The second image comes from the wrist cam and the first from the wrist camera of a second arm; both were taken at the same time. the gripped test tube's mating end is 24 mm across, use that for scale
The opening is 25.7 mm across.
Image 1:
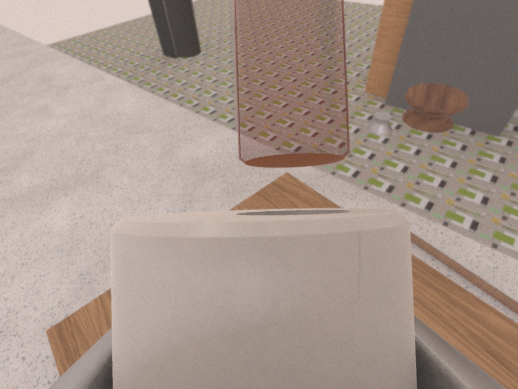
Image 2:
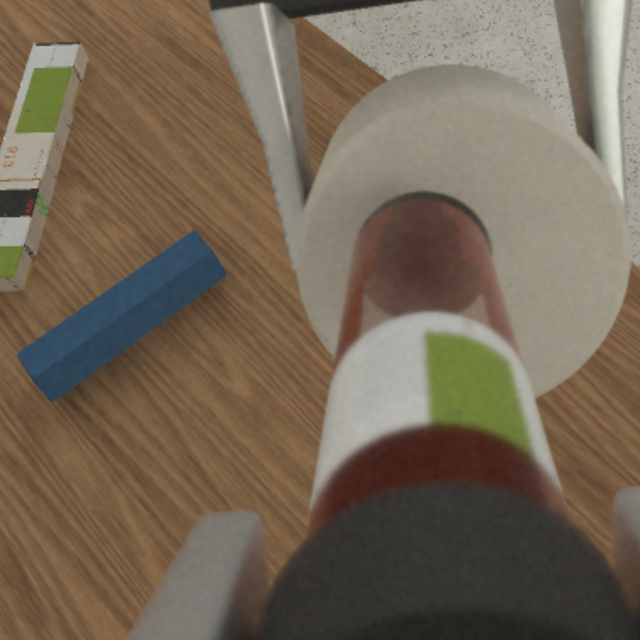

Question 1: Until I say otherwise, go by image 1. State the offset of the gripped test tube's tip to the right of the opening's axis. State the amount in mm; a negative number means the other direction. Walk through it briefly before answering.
Tip at (293,161), opening at (292,212)
Gap along the axis ≈ 11.2 mm
Pushed straight in, it lands at (294,212)
Its miss has a component of 2.7 px right
Scale that way ≈ 4.49 px/mm
Offset = 2.7 / 4.49 = 0.6 mm
Final answer: 0.6
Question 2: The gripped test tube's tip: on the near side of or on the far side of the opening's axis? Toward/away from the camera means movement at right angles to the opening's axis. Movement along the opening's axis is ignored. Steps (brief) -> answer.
Image 1: tip at (293,161), opening at (292,212)
Image 2: tip at (421,265), opening at (423,258)
Let g be the gap along the axis, d the offset away from image 1's camera, and s the offset to the right in image 1
s ≈ 0.6 mm
In image 1 it looks 11.1 mm out along the axis: 1.0 g + 0.04 d = 11.1
In image 2 it looks 1.1 mm out along the axis: 0.33 g + 0.94 d - 0.05 s = 1.1
Solving: g = 11.2 mm, d = -2.7 mm
Final answer: Near side
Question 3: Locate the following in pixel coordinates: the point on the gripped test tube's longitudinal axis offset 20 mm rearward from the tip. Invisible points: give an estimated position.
(289,71)
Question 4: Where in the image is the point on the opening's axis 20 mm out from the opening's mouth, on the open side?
(289,125)
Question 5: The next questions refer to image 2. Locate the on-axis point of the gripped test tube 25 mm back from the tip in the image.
(424,324)
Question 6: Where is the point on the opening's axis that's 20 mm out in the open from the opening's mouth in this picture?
(426,299)
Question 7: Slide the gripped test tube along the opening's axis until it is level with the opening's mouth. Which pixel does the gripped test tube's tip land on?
(419,244)
